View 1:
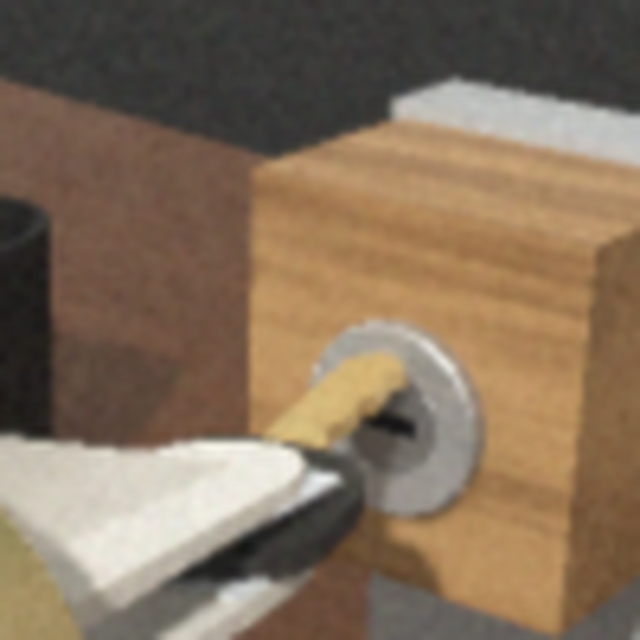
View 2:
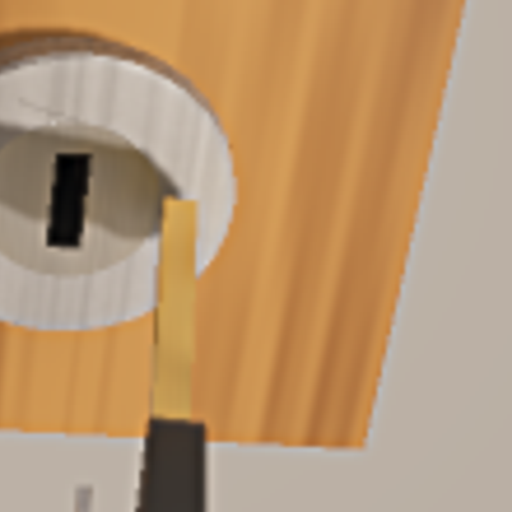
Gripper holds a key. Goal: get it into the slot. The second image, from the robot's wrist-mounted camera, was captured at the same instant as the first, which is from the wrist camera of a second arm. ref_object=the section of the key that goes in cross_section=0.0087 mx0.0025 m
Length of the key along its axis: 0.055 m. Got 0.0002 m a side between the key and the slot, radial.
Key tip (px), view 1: (387, 362)
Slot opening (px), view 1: (388, 422)
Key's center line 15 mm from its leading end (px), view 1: (336, 410)
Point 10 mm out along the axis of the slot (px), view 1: (345, 445)
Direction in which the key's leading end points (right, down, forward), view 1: [0.45, -0.48, 0.76]
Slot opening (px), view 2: (68, 201)
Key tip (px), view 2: (177, 214)
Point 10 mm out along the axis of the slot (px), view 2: (73, 276)
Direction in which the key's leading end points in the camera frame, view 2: [0.09, -0.63, 0.77]
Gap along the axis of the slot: 1 mm
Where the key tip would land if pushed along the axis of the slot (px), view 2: (176, 207)
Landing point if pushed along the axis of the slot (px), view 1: (391, 360)
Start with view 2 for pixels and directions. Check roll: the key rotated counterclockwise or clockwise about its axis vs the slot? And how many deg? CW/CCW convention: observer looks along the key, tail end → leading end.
2° counterclockwise
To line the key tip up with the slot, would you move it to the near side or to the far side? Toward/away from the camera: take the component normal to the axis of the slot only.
Near side
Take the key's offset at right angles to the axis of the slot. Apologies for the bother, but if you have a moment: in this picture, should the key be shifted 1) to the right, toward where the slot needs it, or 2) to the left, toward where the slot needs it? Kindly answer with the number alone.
2
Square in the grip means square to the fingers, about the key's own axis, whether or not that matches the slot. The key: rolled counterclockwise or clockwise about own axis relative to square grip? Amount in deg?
5° clockwise
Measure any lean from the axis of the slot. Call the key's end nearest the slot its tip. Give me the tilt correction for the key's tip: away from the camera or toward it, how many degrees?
Away from the camera, 8°
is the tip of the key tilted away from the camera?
no
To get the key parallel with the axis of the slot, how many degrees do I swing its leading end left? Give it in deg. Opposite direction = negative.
7
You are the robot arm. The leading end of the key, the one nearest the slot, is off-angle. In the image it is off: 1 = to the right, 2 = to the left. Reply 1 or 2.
1
